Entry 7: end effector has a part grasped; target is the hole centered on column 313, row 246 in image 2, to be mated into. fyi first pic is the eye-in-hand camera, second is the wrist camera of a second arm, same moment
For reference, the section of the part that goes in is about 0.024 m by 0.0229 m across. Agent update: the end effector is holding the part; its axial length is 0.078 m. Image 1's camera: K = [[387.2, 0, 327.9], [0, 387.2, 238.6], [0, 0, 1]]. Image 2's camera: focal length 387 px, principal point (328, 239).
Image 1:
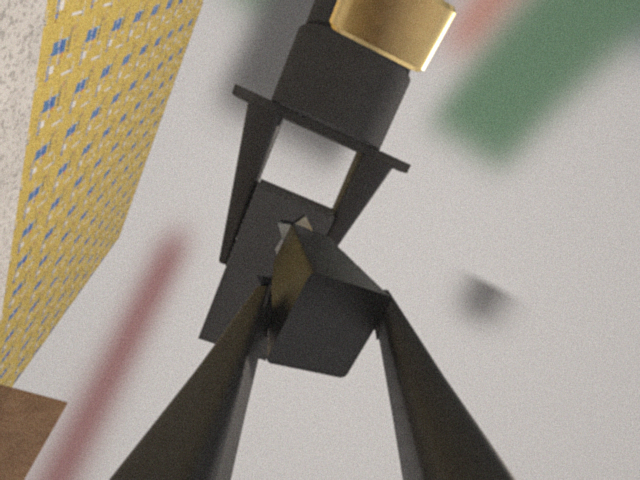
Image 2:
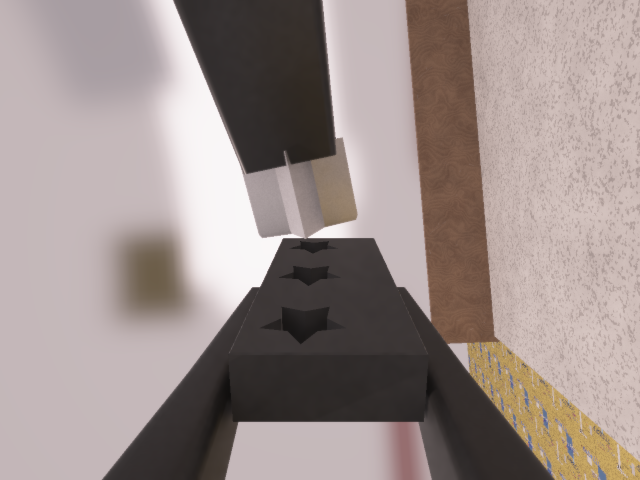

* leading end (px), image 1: (295, 236)
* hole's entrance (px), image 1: (250, 335)
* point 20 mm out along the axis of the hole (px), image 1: (245, 354)
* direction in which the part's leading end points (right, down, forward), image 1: [-0.23, -0.43, 0.88]
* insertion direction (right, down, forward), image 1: [-0.03, -0.38, 0.92]
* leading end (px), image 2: (309, 225)
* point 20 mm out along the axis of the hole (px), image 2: (313, 206)
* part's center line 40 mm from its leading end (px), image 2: (270, 51)
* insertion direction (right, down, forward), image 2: [0.00, 0.97, 0.25]
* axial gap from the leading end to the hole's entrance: 30 mm
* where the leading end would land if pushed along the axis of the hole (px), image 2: (311, 337)
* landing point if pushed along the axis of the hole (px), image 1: (298, 217)
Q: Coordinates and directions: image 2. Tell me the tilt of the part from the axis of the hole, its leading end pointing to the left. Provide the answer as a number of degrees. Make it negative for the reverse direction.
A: -12
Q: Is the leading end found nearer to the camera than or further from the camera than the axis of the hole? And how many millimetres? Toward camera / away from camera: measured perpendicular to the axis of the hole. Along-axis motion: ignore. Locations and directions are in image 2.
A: nearer, 91 mm
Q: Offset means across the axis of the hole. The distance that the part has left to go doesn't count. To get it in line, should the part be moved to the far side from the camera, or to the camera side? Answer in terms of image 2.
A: To the far side from the camera, 91 mm.
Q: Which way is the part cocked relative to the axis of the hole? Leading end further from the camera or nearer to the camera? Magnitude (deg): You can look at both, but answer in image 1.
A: nearer, 1 deg
